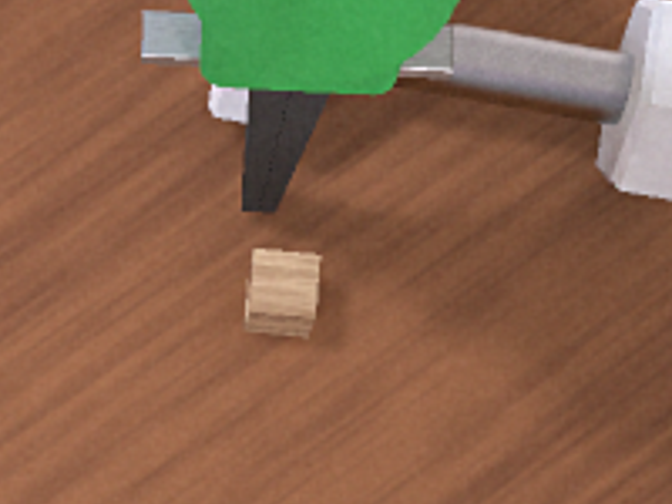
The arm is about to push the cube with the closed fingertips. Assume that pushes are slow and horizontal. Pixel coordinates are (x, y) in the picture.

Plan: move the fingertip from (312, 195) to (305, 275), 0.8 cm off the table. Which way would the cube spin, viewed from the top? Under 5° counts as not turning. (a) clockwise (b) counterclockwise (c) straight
a
